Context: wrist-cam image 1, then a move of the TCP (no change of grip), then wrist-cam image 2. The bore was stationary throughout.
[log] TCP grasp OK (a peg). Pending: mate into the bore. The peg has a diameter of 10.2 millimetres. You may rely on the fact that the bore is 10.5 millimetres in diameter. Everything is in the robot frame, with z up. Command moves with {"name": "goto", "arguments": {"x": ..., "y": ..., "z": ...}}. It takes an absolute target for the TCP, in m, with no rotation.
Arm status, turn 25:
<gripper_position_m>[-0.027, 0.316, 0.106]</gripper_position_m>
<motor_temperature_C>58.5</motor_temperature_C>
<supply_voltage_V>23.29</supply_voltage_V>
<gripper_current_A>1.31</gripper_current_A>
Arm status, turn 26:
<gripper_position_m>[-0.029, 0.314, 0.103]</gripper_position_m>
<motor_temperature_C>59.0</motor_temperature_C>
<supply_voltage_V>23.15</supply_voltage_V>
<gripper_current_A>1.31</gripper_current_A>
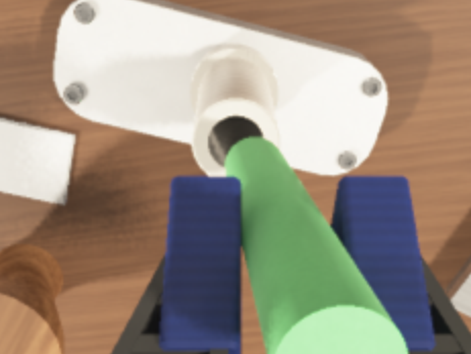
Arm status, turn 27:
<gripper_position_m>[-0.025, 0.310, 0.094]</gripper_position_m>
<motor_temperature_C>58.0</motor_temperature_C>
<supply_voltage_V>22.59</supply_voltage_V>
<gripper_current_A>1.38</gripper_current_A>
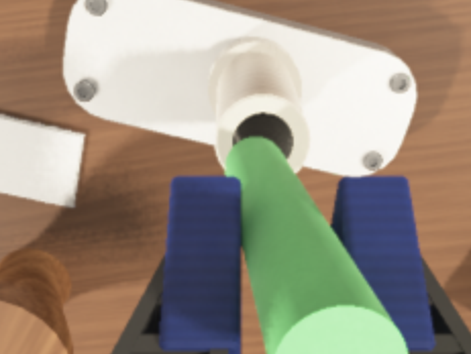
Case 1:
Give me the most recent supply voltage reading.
22.59 V

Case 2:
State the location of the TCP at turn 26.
[-0.029, 0.314, 0.103]
